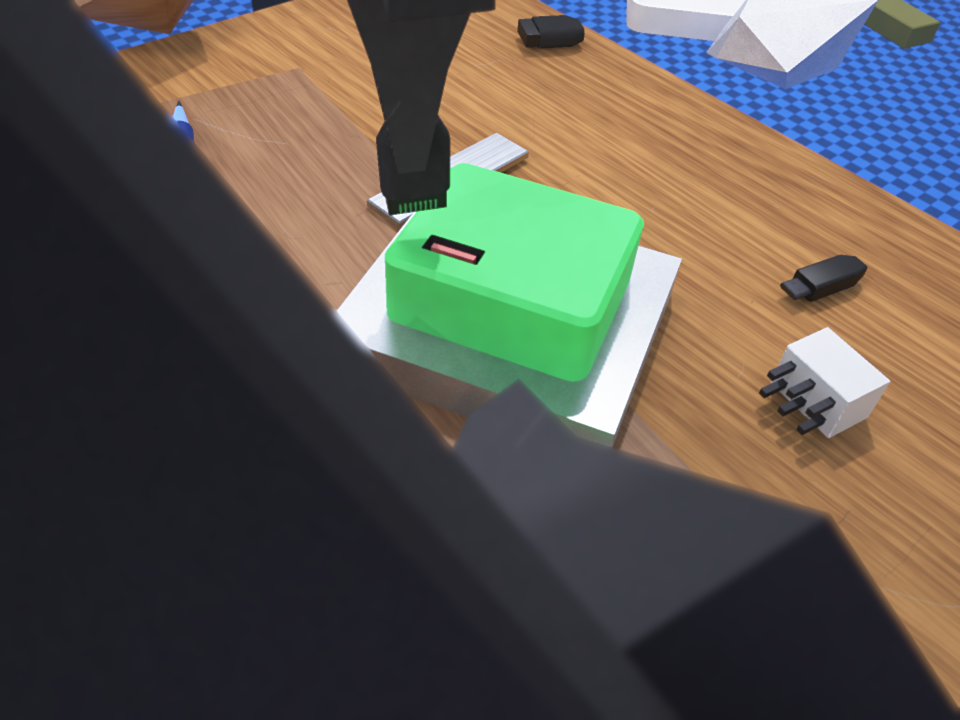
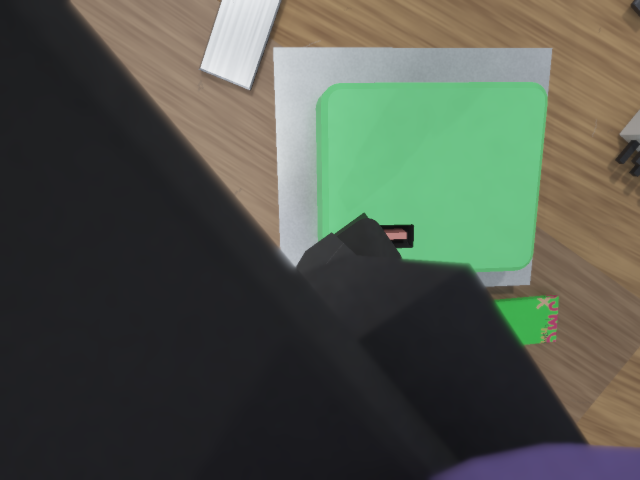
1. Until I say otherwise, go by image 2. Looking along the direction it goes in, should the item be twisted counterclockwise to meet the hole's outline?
No.
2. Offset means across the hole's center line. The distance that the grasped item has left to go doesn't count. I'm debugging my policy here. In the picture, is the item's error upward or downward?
Upward
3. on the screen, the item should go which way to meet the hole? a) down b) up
a
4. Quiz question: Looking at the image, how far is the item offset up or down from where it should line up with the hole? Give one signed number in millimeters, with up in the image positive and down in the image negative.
+2.0 mm
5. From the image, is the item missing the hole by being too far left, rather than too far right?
Yes
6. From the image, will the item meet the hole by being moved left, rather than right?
No
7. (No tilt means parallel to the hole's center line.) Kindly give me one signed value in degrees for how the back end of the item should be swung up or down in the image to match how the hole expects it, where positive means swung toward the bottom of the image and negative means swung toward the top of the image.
-7.0°
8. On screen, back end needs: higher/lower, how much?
Higher, 7.0°
